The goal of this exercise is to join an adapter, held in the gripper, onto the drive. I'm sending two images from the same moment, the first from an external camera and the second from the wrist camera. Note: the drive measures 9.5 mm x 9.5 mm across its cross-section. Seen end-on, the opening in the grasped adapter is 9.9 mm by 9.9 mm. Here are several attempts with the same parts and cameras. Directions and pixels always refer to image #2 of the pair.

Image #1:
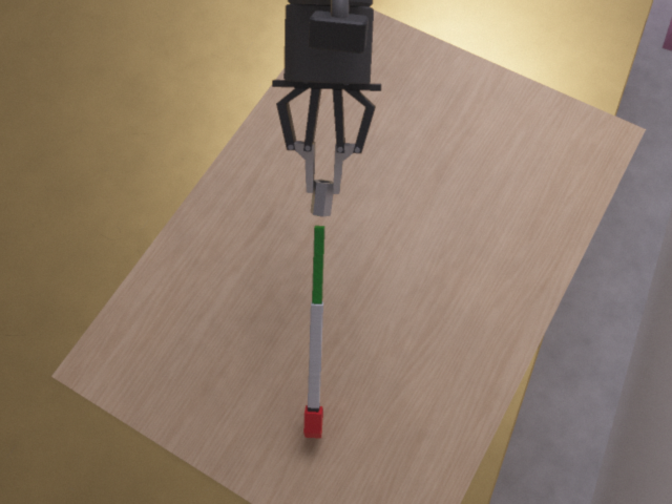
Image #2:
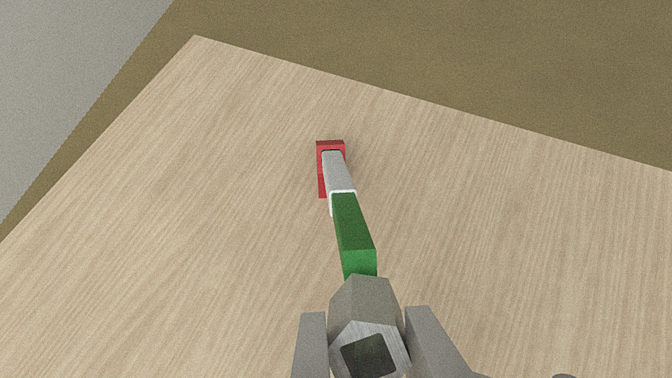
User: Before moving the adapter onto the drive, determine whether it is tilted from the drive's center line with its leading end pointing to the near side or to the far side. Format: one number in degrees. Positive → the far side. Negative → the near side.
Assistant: +3

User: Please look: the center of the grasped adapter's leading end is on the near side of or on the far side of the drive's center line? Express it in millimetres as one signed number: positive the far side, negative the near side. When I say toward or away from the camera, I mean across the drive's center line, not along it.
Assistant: +7.4

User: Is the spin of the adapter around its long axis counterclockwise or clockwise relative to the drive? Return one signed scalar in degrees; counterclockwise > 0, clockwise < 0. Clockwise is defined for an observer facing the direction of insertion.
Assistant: +20

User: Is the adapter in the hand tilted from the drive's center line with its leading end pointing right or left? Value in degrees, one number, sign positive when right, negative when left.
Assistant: +4

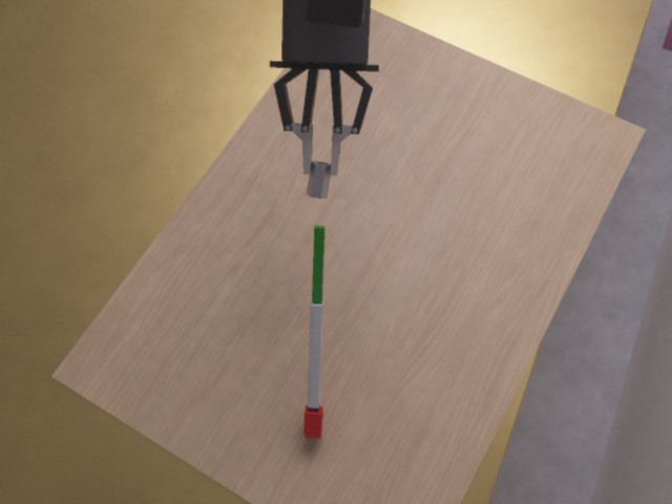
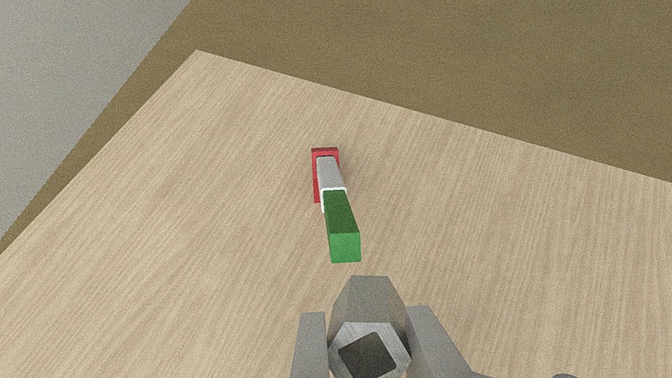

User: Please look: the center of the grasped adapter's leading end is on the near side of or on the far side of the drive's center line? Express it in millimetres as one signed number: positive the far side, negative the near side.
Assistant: +9.2

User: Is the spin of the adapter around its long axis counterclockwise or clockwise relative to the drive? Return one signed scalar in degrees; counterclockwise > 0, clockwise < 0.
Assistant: +28

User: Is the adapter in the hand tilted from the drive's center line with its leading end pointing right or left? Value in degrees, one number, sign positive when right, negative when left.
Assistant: +7

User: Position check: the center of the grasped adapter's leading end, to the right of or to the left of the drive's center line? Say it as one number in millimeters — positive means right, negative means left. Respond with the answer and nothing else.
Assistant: +2.4

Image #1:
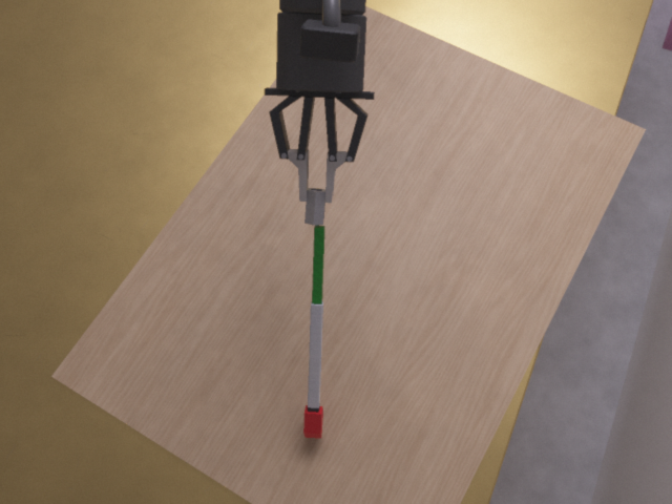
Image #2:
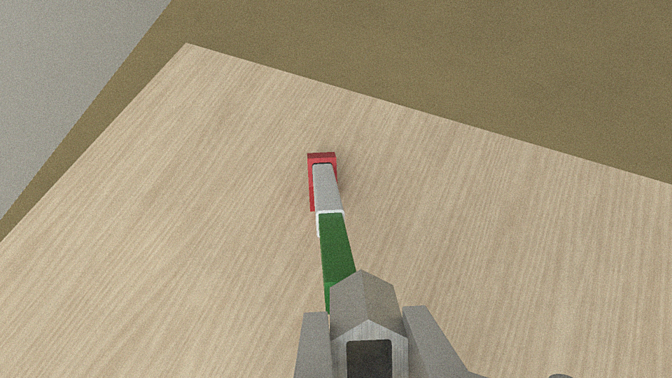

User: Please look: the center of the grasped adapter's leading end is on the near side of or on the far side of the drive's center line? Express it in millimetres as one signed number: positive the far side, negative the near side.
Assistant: +1.2

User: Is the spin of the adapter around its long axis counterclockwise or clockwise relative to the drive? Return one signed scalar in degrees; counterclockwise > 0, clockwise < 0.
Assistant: 0

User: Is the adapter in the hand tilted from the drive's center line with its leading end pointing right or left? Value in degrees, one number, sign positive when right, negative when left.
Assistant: +3

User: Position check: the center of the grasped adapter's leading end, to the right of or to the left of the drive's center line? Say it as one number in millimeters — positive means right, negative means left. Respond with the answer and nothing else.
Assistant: +4.9

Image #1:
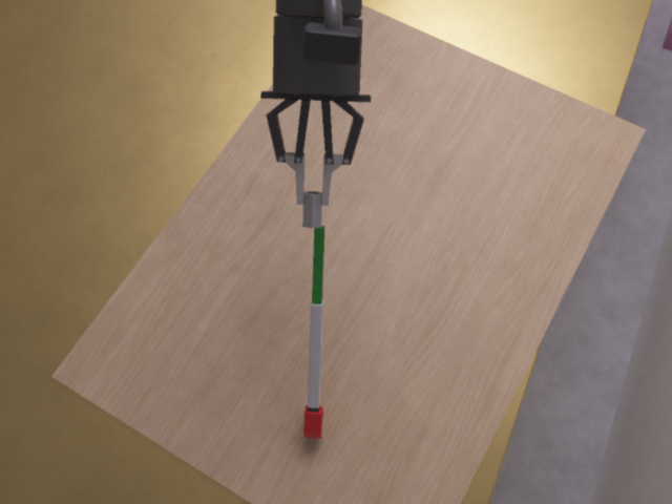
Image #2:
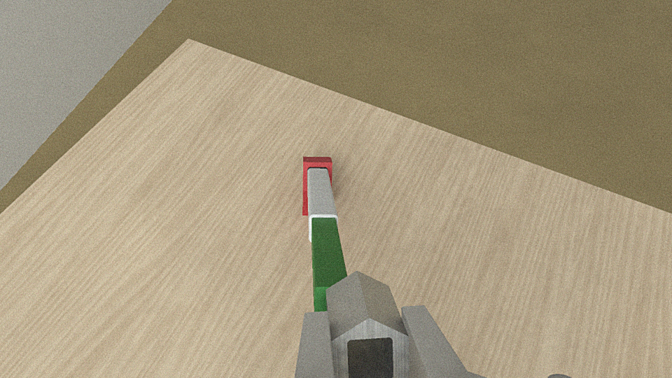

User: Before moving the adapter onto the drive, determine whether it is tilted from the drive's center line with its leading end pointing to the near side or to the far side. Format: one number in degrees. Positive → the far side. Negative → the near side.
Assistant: +1

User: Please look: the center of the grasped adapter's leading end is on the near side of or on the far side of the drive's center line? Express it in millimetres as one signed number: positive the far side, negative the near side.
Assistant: +1.4

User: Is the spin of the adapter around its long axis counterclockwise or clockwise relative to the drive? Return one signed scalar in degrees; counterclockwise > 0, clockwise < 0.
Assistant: +4

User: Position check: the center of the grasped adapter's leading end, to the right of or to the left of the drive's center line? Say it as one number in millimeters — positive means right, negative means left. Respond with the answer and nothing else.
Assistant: +6.8
